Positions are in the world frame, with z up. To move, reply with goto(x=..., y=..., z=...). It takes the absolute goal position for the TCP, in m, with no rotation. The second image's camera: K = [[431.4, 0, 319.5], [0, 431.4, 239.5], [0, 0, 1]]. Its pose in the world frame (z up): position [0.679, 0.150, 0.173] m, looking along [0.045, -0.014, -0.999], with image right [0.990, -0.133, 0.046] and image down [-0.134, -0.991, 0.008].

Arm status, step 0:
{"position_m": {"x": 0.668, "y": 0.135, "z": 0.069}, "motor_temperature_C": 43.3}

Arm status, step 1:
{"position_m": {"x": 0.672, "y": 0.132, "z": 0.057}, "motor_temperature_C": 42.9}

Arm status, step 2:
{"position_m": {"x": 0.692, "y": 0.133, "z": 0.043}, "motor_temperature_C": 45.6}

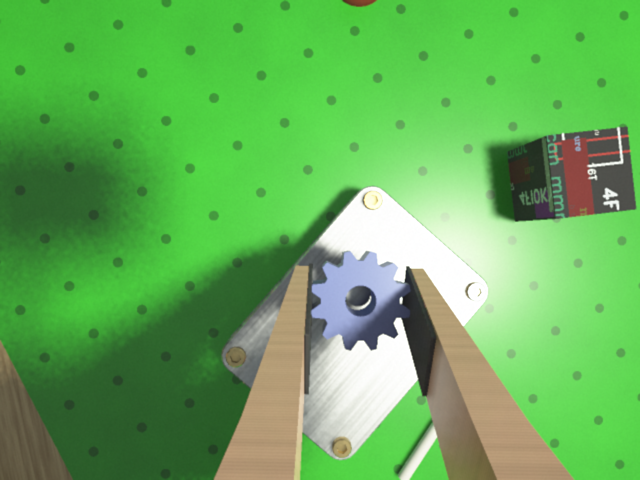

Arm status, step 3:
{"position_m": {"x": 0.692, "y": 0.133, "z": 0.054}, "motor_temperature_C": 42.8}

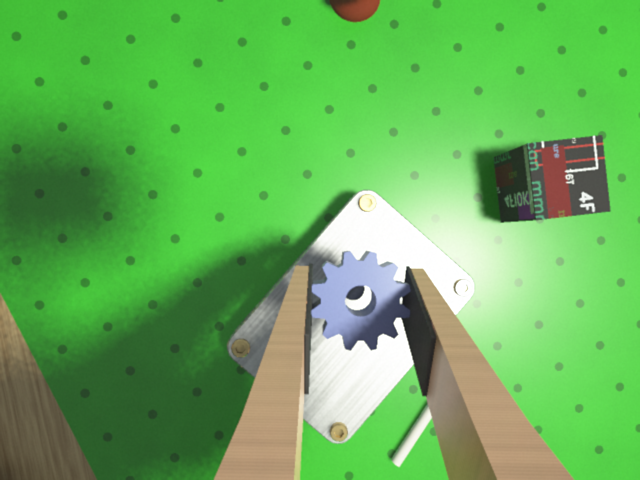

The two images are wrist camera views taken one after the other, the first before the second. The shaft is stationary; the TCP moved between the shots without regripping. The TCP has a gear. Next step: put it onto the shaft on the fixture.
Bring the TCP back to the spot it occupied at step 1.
goto(x=0.672, y=0.132, z=0.057)
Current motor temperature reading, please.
42.8 C
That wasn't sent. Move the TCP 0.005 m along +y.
goto(x=0.692, y=0.138, z=0.054)
